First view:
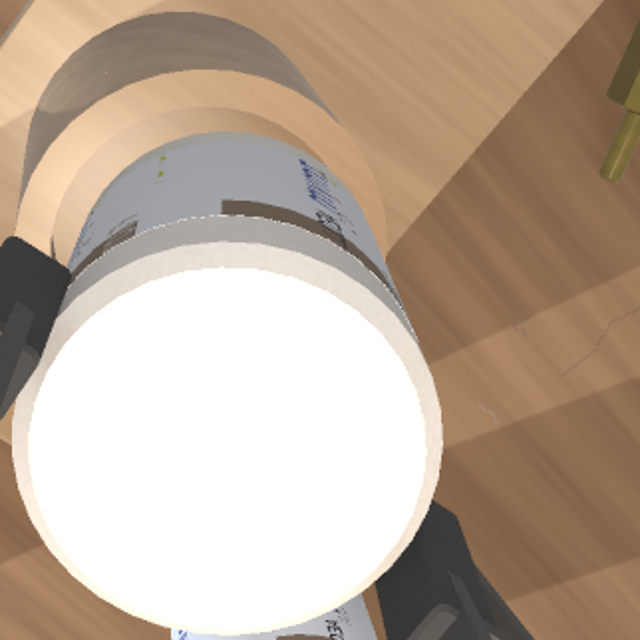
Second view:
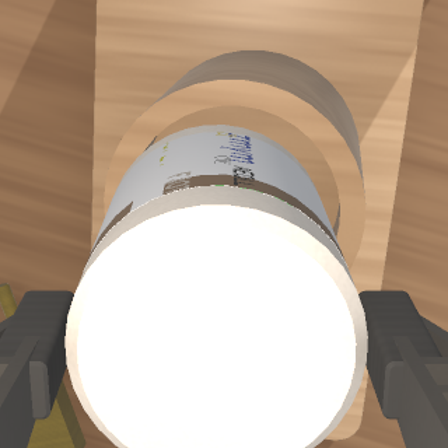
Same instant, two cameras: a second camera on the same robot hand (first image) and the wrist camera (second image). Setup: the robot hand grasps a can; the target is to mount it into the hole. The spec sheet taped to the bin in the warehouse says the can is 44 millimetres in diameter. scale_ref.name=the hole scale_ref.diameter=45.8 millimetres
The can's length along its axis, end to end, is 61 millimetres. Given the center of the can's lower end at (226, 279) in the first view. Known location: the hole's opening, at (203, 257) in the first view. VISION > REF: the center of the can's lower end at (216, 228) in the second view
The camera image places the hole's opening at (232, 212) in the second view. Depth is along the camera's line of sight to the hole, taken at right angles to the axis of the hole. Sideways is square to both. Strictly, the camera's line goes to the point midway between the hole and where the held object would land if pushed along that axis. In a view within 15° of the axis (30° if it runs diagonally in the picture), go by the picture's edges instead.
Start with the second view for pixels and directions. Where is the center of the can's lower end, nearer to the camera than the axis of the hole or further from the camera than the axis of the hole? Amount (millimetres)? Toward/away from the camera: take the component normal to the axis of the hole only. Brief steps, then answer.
The second view: leading end at (216, 228), hole at (232, 212)
The first view: leading end at (226, 279), hole at (203, 257)
Let g be the gap along the axis, d the offset away from the second view's camera, and s the offset to the right in the second view
s ≈ -1.9 mm
In the second view it looks 4.3 mm out along the axis: 0.31 g + 0.95 d + 0.02 s = 4.3
In the first view it looks 4.0 mm out along the axis: 0.35 g - 0.34 d - 0.87 s = 4.0
Solving: g = 8.5 mm, d = 1.8 mm
Answer: 1.8 mm further
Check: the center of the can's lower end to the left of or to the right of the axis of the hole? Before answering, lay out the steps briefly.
Leading end at (216, 228), hole at (232, 212)
Gap along the axis ≈ 8.5 mm
Pushed straight in, it lands at (221, 216)
Its miss has a component of 9.0 px to the left
Scale that way ≈ 4.65 px/mm
Offset = 9.0 / 4.65 = 1.9 mm
Answer: left
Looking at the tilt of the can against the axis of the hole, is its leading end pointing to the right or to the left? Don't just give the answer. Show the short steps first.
Leading end at (216, 228)
50 mm back along its center line: (216, 325)
If it were straight, that would be at (176, 326)
The difference has a component of 36.8 px to the right
At about 6.45 px/mm, that's 36.8 / 6.45 = 5.7 mm
Its tail end leans asin(5.7 / 50) = 7° that way, so its leading end points to the left
Answer: left
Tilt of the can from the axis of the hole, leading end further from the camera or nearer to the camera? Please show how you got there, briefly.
Leading end at (216, 228)
50 mm back along its center line: (216, 325)
If it were straight, that would be at (176, 326)
The difference has a component of 14.3 px nearer to the camera
At about 5.84 px/mm, that's 14.3 / 5.84 = 2.4 mm
Its tail end leans asin(2.4 / 50) = 3° that way, so its leading end points further from the camera
Answer: further
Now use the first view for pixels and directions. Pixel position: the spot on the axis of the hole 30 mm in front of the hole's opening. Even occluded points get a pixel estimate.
(224, 335)
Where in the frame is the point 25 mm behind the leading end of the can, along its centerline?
(226, 337)
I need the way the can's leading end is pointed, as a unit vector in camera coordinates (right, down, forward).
[0.00, -0.35, 0.94]
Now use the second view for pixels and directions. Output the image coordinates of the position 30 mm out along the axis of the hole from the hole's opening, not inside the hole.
(215, 259)
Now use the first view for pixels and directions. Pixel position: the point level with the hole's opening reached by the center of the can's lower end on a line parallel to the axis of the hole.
(220, 259)
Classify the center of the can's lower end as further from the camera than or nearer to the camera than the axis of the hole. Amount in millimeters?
1.2 mm further
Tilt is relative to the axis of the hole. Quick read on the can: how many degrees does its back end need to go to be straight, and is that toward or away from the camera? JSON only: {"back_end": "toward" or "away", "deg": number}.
{"back_end": "away", "deg": 5}
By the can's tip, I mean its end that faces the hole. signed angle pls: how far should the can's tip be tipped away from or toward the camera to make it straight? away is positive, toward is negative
-5°
